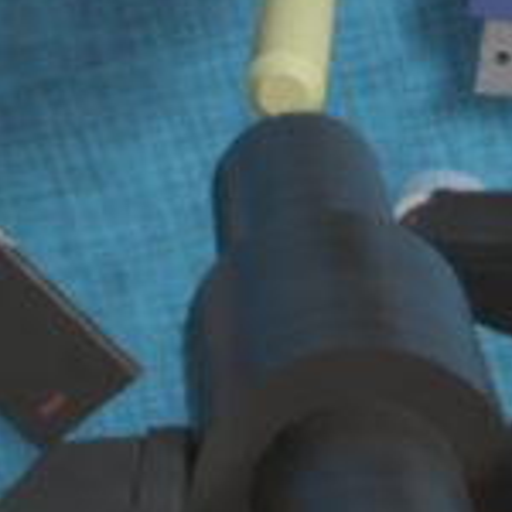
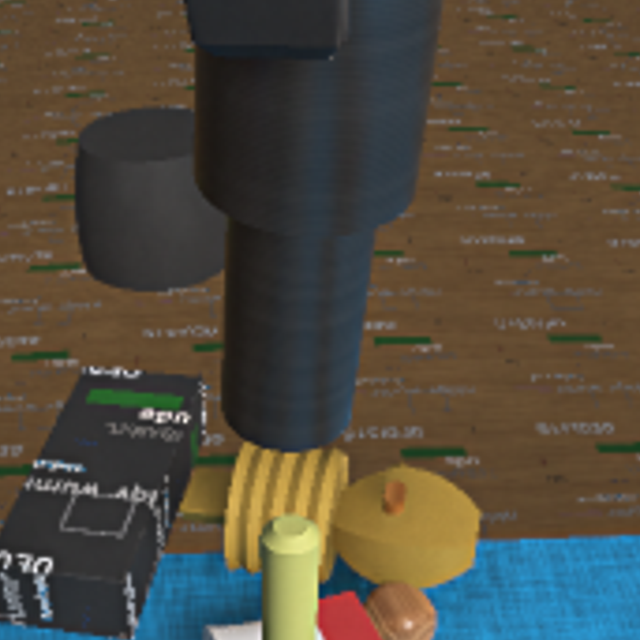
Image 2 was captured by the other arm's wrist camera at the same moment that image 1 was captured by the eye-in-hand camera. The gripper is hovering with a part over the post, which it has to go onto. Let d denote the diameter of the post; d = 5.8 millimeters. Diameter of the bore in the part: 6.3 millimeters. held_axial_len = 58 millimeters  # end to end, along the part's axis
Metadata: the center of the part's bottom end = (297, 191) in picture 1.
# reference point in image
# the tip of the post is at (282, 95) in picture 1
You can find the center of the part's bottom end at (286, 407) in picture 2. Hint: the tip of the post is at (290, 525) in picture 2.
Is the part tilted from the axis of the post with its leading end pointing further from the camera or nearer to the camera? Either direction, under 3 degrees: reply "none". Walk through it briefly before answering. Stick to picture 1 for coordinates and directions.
If it were straight, the part would be seen about 26° from end-on
It's seen about 21° from end-on
Its tail end leans 26 - 21 = 5° nearer to the camera, so its leading end points further from the camera
Final answer: further
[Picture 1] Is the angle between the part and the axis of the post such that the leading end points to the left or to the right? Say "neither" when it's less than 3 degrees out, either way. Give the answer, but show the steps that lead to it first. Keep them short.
Leading end at (297, 191)
30 mm back along its center line: (335, 387)
If it were straight, that would be at (270, 425)
The difference has a component of 59.4 px to the right
At about 18.17 px/mm, that's 59.4 / 18.17 = 3.3 mm
Its tail end leans asin(3.3 / 30) = 6° that way, so its leading end points to the left
Final answer: left
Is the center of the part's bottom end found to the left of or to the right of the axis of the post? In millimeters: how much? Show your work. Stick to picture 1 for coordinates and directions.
Leading end at (297, 191), post at (282, 95)
Gap along the axis ≈ 15.6 mm
Pushed straight on, it lands at (308, 98)
Its miss has a component of 26.3 px to the right
Scale that way ≈ 13.97 px/mm
Offset = 26.3 / 13.97 = 1.9 mm
Final answer: 1.9 mm right
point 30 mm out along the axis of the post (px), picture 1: (254, 290)
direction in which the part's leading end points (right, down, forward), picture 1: [-0.03, -0.35, 0.94]
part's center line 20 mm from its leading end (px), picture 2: (301, 221)
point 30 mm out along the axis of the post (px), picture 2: (293, 254)
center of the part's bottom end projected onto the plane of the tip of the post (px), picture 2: (285, 537)
